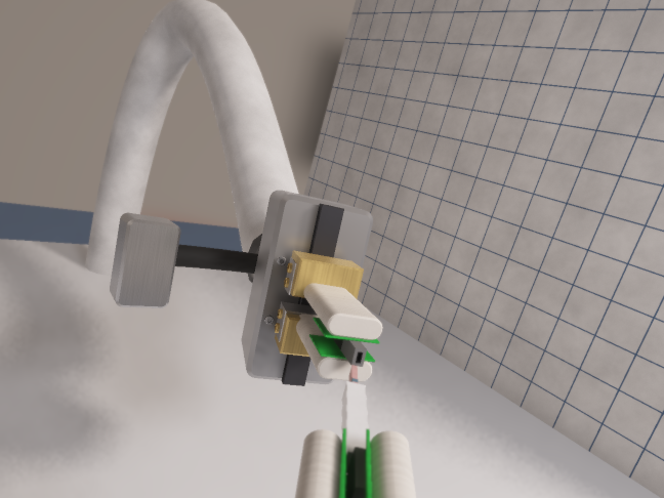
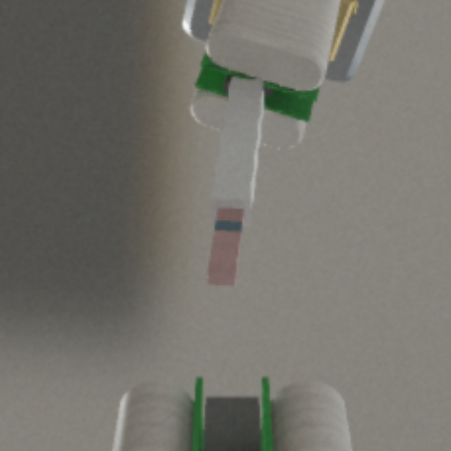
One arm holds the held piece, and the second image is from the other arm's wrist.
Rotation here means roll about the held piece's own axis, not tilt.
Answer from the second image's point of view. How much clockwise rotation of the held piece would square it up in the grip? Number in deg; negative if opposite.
14
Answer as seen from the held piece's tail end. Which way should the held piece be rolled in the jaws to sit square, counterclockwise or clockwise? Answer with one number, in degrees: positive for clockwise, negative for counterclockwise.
-14
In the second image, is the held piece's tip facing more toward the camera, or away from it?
Toward
